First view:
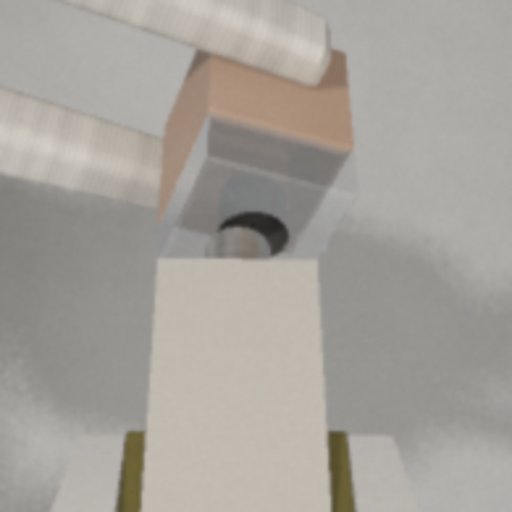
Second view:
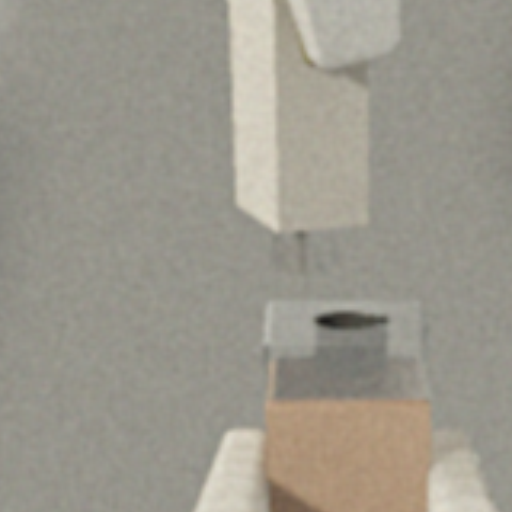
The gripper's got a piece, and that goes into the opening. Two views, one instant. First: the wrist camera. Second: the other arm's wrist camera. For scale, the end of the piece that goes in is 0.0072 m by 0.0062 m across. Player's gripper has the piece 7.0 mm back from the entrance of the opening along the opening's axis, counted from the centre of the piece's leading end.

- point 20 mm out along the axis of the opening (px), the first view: (254, 396)
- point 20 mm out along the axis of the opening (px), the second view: (346, 137)
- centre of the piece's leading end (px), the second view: (301, 266)
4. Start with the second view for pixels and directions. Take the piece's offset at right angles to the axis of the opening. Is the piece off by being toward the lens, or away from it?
Toward the lens, 3 mm.
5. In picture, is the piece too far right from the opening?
No
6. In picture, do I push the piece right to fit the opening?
Yes
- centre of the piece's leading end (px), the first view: (237, 248)
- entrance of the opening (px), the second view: (346, 319)
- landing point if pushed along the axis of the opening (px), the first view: (237, 197)
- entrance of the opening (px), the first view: (253, 236)
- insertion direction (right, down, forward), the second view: [0.00, 0.92, 0.40]
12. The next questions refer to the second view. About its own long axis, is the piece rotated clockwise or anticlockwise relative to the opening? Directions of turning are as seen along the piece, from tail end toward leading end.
anticlockwise
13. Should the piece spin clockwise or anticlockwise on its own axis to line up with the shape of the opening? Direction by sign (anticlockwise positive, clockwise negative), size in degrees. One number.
-19
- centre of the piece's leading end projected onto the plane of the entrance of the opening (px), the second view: (302, 329)
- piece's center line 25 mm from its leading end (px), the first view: (236, 476)
